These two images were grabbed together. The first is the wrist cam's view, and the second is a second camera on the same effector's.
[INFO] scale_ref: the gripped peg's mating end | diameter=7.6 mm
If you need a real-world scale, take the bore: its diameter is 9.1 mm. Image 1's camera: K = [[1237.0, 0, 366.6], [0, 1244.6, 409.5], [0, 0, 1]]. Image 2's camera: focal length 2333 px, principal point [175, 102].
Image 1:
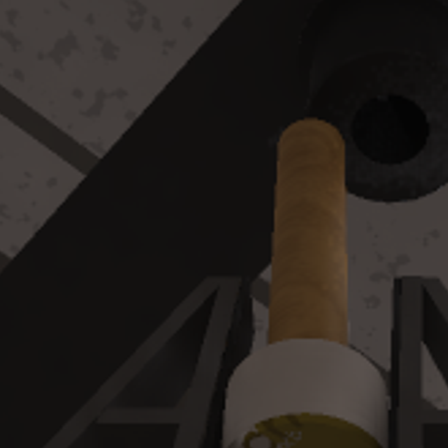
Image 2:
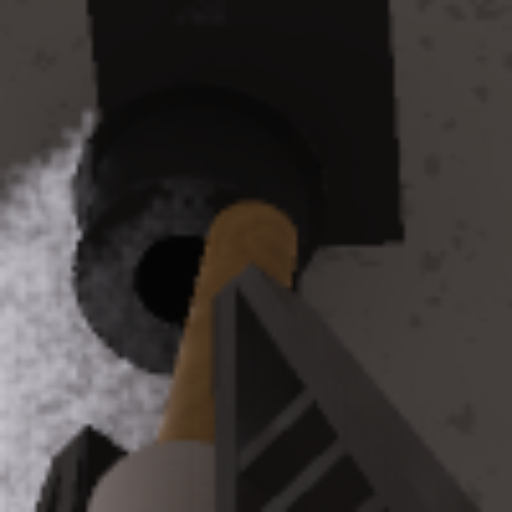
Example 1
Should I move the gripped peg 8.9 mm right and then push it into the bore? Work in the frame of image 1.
Not yet. Swing the gripped peg's rear end 3° left, pivoting on its tip. Then make that move, and slide it straight in.
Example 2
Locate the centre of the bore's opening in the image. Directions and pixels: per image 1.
[390, 130]
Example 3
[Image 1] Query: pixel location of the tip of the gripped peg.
[311, 144]
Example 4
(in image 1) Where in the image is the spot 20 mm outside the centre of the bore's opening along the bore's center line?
[387, 225]
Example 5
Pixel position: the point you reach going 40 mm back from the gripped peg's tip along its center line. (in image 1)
[307, 372]
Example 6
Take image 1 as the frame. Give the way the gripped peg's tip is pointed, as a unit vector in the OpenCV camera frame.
[-0.02, -0.67, 0.74]
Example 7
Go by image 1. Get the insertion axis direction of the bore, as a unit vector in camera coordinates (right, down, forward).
[0.03, -0.66, 0.75]
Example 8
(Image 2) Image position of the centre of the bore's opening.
[185, 281]
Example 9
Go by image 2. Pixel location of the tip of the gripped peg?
[254, 236]
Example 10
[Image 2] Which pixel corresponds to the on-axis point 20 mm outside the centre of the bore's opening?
[165, 392]
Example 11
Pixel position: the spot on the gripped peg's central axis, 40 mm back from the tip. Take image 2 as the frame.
[197, 498]
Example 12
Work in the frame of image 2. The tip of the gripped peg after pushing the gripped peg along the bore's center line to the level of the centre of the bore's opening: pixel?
[256, 217]
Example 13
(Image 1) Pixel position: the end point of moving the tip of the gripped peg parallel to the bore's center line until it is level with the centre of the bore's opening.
[313, 127]
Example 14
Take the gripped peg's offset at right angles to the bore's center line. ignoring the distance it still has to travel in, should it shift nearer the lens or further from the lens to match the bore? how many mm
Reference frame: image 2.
further from the lens, 7.2 mm
